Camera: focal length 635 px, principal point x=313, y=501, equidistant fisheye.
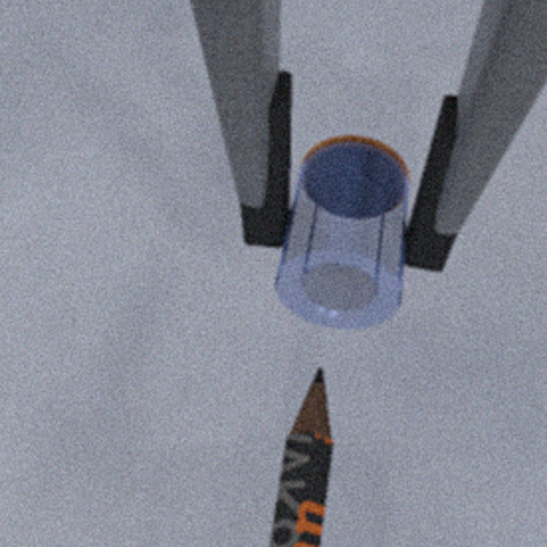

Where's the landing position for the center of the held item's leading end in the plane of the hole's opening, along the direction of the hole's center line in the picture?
x=333, y=283
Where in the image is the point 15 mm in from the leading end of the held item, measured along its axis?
x=309, y=447
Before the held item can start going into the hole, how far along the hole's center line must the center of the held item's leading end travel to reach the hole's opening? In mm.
19 mm
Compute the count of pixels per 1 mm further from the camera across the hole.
3.2
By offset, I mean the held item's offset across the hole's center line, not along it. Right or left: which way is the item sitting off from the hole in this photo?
left
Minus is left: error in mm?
-1 mm
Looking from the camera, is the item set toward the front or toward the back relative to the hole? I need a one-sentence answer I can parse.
It is set toward the front.
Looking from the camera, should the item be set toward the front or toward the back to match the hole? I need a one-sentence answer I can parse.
It should be set toward the back.
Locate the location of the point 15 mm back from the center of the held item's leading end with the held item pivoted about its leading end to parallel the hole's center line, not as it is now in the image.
x=308, y=447
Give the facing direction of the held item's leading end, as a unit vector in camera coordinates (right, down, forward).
[0.13, -0.93, 0.33]
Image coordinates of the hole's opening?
x=338, y=292
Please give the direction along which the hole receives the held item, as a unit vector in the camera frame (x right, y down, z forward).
[0.13, -0.93, 0.33]
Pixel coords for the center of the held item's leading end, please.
x=320, y=368
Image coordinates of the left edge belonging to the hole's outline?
x=300, y=287
